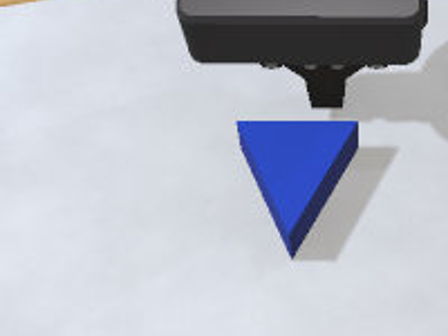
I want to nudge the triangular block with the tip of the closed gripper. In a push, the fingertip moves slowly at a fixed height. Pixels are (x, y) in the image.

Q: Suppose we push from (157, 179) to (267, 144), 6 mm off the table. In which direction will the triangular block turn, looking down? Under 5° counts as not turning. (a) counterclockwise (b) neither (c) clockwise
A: c
